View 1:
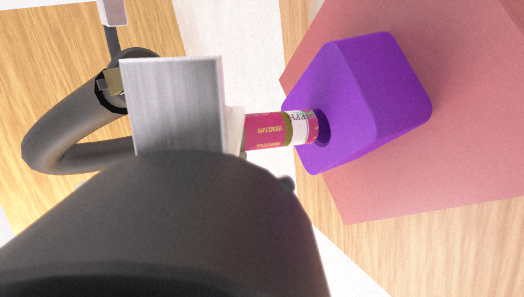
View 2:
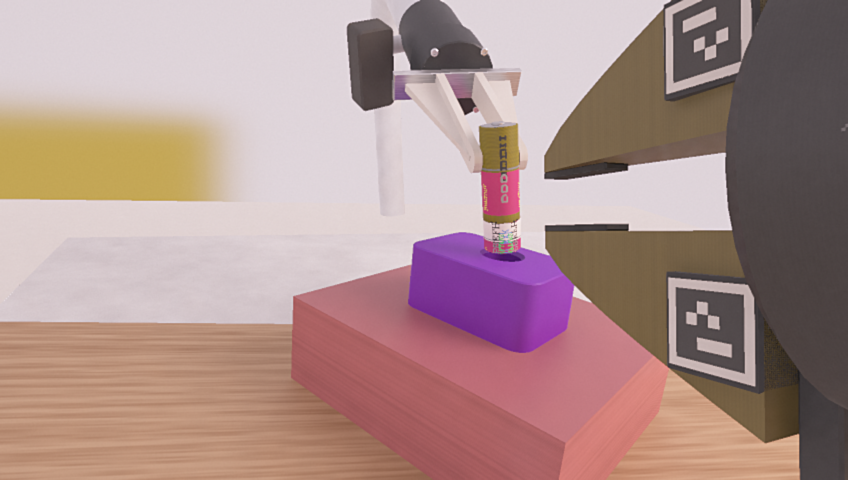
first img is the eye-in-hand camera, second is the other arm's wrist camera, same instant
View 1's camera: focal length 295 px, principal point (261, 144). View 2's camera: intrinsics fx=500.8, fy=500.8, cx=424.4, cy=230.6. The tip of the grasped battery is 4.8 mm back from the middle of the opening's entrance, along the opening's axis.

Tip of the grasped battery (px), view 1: (309, 126)
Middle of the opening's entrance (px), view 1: (317, 127)
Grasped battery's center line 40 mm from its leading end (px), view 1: (249, 132)
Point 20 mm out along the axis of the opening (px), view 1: (289, 135)
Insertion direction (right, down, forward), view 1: [0.89, -0.28, 0.36]
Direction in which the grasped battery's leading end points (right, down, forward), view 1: [0.91, -0.11, 0.39]
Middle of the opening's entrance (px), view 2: (502, 254)
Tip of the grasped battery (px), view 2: (502, 247)
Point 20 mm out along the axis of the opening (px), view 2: (506, 221)
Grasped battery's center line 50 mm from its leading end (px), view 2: (499, 161)
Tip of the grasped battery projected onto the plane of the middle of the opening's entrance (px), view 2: (501, 255)
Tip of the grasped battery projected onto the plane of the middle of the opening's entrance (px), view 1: (315, 124)
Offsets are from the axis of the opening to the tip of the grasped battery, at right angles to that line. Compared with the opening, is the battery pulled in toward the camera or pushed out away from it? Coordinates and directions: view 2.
Pulled in
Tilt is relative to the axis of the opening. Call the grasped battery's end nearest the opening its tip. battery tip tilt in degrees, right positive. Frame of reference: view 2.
9
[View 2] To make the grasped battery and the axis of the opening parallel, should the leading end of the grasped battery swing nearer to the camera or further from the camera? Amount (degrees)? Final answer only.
Nearer, 5°
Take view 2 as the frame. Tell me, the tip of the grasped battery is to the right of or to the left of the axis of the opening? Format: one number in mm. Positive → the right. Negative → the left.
-0.6
